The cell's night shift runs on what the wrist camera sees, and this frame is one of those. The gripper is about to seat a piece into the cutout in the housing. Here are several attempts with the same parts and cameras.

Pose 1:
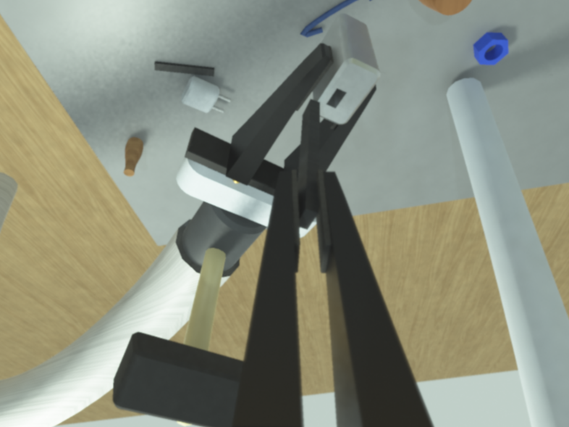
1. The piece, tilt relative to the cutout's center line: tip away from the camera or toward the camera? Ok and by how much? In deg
2° away

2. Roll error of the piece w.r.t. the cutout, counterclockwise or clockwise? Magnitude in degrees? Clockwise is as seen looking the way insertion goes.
6° counterclockwise
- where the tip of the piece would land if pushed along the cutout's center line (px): (310, 98)

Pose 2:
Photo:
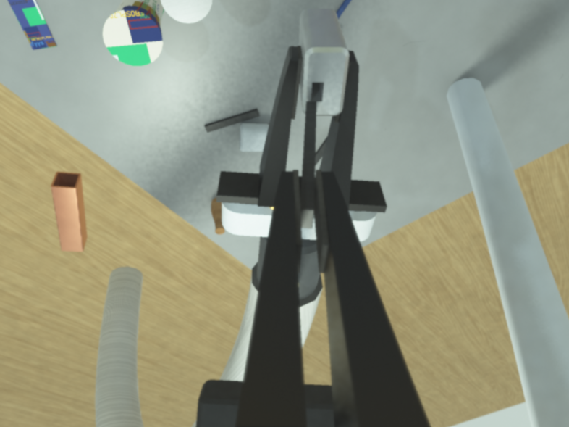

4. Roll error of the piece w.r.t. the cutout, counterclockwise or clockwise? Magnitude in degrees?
0°

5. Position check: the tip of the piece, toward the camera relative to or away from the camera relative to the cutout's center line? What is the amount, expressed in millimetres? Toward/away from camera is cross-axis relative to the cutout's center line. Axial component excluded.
7.0 mm away
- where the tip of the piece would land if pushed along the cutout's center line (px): (310, 106)
